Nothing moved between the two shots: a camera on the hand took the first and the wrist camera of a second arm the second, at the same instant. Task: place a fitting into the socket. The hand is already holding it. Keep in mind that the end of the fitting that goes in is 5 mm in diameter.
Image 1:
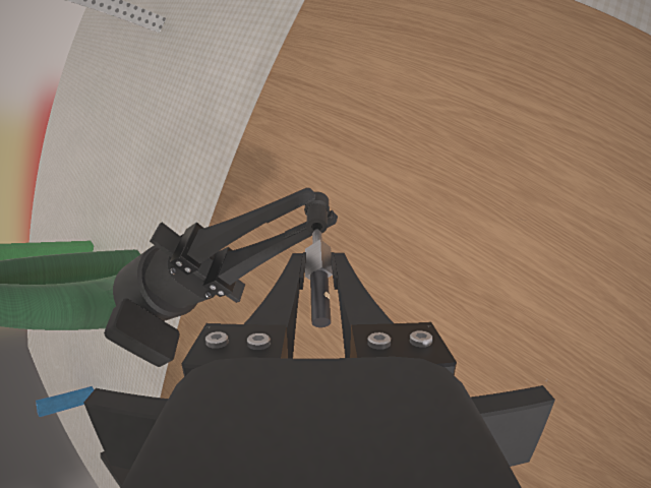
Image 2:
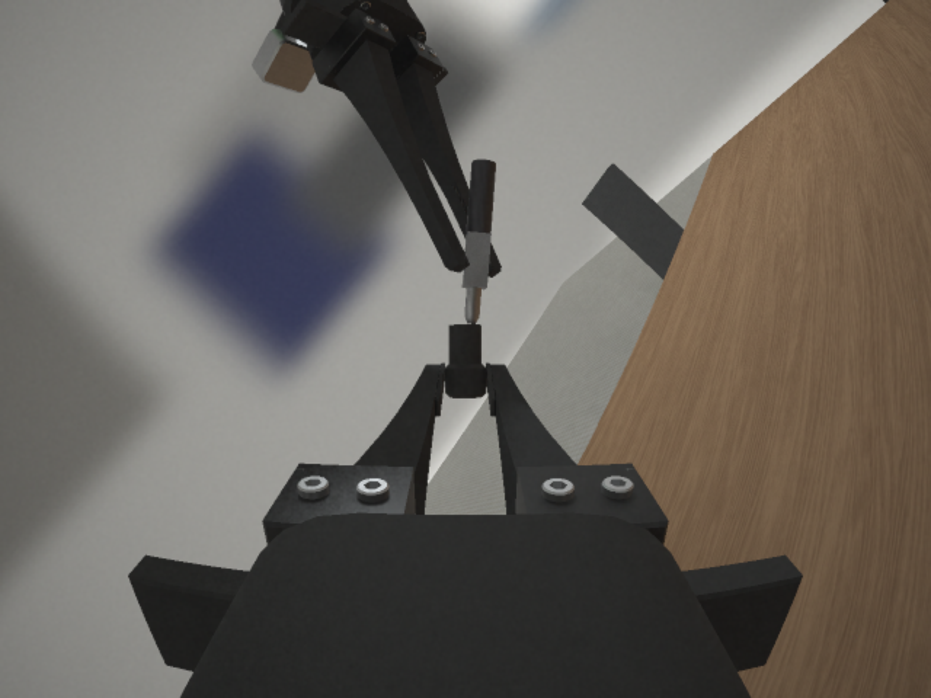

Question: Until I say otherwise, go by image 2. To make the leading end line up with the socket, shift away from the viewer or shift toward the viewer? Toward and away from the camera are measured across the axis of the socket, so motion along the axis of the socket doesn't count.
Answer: Away
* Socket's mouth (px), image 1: (316, 226)
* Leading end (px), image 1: (317, 231)
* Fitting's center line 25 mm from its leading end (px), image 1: (318, 268)
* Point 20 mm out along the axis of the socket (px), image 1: (316, 253)
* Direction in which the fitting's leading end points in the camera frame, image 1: [-0.05, -0.73, 0.68]
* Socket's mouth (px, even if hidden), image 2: (464, 324)
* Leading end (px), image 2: (471, 323)
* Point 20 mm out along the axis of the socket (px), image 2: (464, 265)
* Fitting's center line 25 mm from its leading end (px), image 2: (477, 249)
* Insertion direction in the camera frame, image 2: [0.01, 1.00, 0.01]
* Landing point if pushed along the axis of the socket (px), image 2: (471, 324)
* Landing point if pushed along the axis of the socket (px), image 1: (317, 230)
